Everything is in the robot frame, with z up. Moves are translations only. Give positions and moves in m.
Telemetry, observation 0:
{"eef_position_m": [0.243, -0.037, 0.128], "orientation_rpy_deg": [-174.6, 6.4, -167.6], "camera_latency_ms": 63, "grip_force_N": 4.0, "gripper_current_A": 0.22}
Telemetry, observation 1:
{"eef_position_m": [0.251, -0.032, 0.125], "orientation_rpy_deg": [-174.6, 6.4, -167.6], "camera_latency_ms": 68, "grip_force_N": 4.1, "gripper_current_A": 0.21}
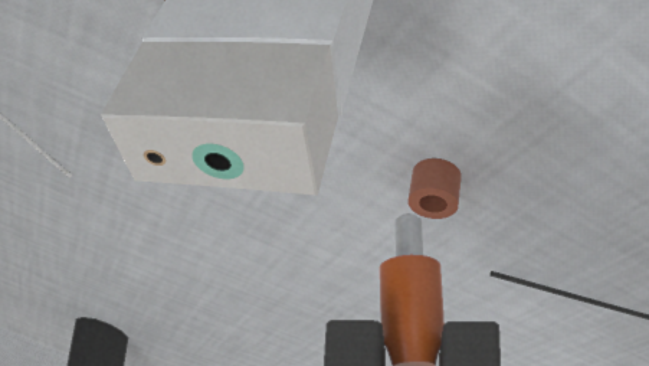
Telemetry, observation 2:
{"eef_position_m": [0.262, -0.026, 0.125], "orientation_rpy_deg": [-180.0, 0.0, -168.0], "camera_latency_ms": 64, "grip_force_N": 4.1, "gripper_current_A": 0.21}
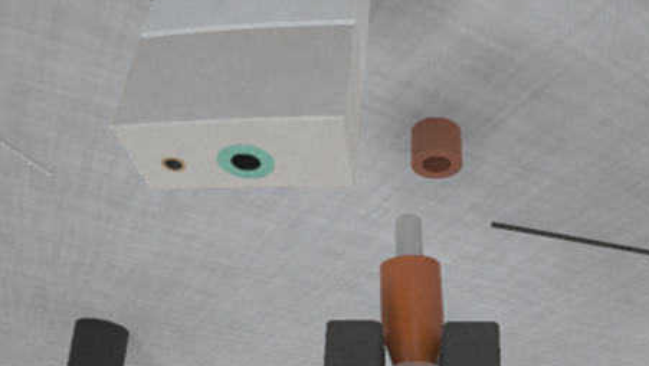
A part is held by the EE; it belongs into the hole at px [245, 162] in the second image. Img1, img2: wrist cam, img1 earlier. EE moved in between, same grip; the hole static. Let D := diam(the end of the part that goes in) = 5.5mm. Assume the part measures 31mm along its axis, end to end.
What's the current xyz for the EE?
[0.262, -0.026, 0.125]

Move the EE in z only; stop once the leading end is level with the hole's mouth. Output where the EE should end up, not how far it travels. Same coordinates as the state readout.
[0.262, -0.026, 0.119]

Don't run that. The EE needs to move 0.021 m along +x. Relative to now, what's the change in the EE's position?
[0.021, 0.000, 0.000]
